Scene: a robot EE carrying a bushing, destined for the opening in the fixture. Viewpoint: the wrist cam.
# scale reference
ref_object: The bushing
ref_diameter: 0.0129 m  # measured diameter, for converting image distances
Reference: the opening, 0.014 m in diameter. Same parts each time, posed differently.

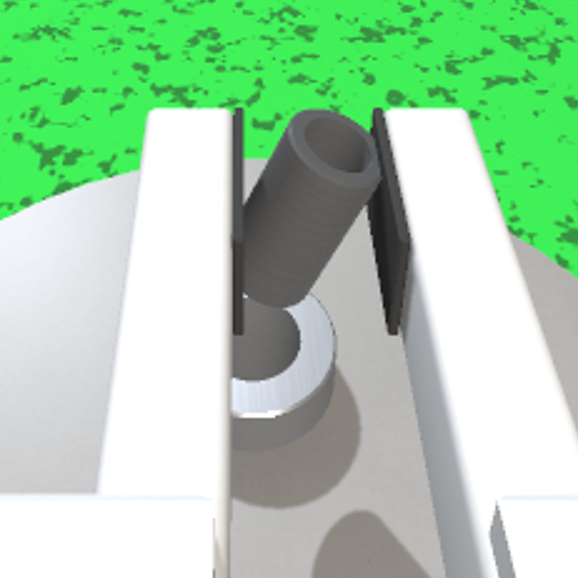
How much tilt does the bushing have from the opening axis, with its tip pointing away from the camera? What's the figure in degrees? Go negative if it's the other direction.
1
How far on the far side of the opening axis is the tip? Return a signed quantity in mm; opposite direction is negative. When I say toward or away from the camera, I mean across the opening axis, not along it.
-1.3
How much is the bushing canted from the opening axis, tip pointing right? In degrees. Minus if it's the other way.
-21

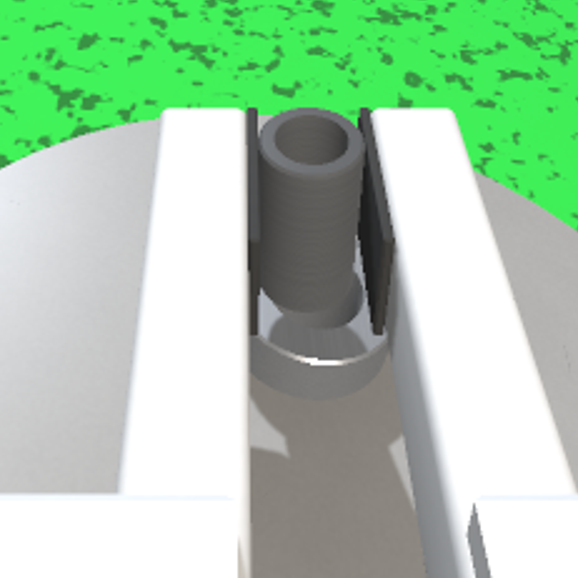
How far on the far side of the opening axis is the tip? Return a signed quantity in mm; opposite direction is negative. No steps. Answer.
-4.2
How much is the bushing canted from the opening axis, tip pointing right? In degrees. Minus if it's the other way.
8

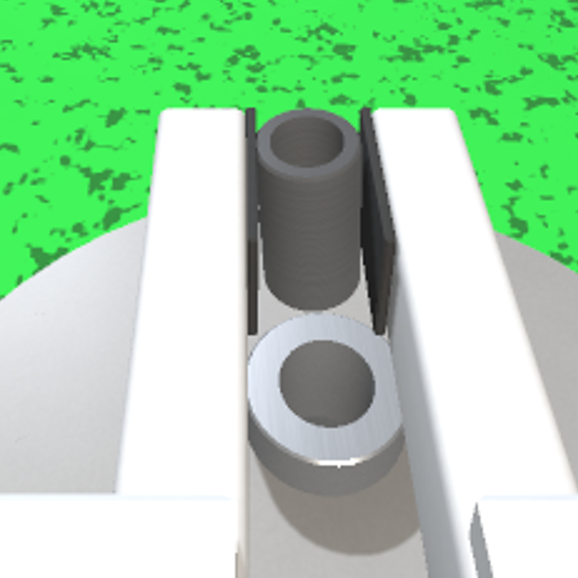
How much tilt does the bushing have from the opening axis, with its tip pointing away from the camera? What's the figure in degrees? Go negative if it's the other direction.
1
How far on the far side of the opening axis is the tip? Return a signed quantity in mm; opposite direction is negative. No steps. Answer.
0.6
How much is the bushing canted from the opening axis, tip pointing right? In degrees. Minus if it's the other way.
4

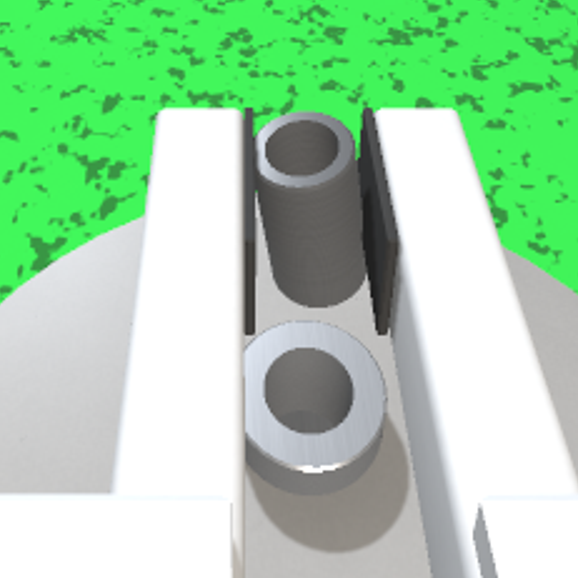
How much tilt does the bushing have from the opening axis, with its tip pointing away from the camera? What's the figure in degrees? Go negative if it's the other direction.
1
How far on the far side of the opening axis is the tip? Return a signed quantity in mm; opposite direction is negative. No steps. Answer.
-0.1
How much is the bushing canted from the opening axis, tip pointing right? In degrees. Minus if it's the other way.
8

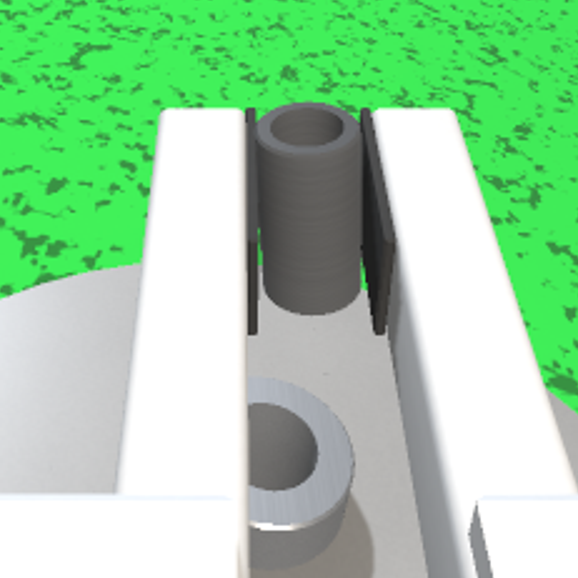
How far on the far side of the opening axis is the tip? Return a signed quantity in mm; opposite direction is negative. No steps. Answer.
2.9
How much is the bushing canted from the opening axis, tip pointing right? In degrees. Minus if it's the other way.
11

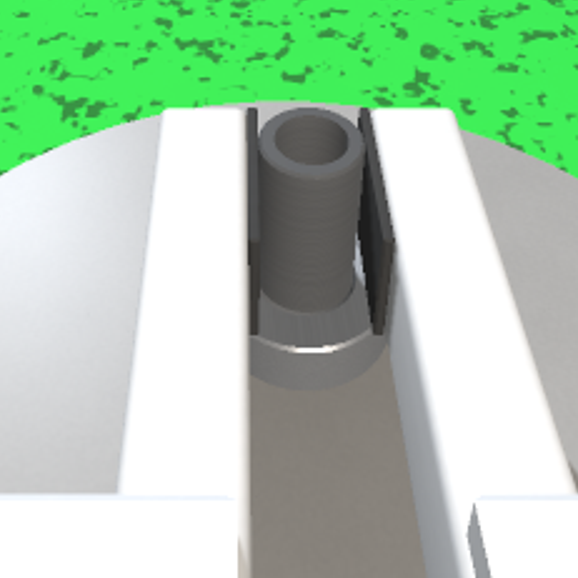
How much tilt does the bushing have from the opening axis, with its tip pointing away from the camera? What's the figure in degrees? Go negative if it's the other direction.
0
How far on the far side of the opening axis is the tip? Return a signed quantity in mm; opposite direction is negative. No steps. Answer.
-0.1
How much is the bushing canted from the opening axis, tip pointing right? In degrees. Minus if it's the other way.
0

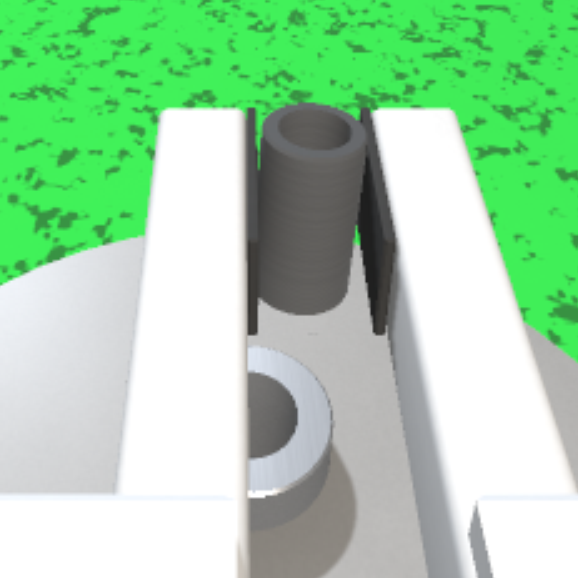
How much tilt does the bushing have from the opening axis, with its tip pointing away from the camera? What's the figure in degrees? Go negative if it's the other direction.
-4
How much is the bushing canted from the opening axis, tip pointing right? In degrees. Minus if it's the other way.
-2

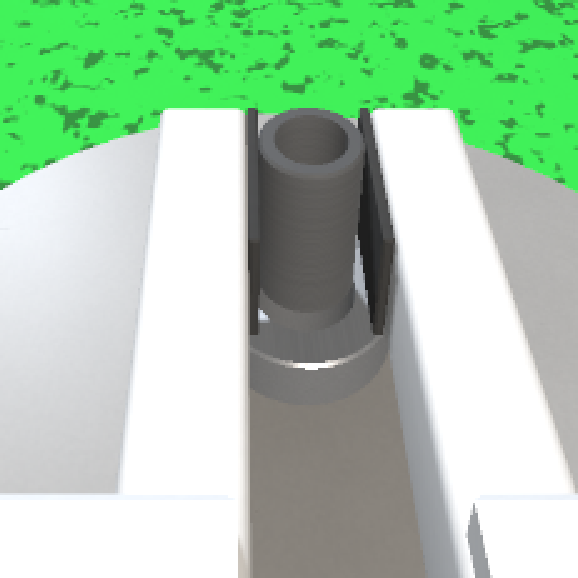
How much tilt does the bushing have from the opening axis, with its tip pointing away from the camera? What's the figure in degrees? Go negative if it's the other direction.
0
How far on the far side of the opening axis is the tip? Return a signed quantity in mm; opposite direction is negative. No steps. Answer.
0.0
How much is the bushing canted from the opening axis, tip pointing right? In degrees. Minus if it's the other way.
0
